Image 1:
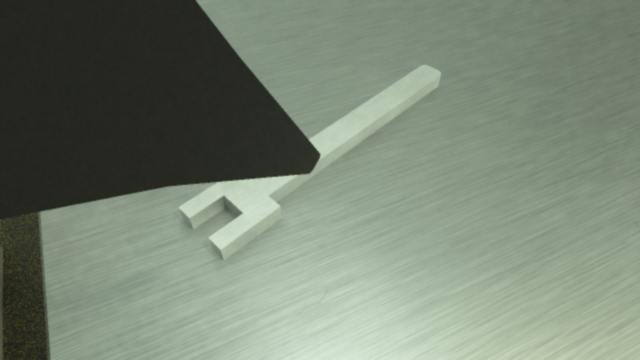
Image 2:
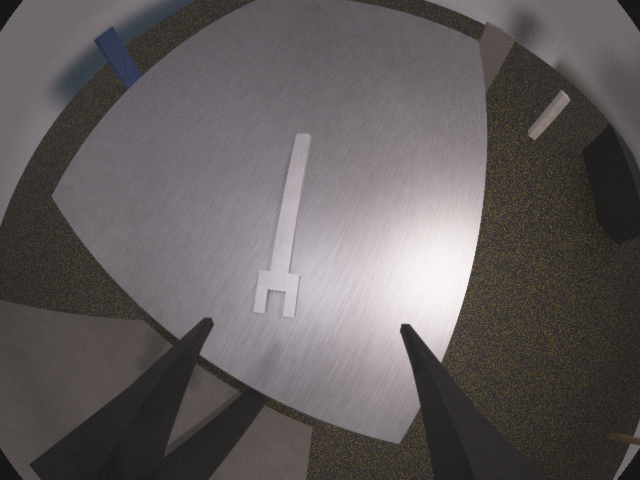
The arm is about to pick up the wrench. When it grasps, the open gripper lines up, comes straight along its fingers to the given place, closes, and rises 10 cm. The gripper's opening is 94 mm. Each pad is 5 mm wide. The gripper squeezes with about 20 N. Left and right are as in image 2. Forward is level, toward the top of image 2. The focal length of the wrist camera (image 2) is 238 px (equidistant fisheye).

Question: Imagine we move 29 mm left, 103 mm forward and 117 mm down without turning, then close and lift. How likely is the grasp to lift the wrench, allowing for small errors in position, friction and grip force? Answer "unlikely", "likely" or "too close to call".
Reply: likely

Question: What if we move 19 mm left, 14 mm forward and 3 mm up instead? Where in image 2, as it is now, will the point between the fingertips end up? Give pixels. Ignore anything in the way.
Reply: (264, 297)

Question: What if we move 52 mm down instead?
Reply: (310, 324)

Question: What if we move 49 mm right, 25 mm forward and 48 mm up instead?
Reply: (447, 249)

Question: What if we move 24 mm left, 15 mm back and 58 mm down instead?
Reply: (277, 343)

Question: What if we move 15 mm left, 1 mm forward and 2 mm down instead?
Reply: (273, 325)

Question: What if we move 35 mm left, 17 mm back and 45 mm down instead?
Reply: (258, 346)

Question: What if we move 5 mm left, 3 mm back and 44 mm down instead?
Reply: (302, 329)
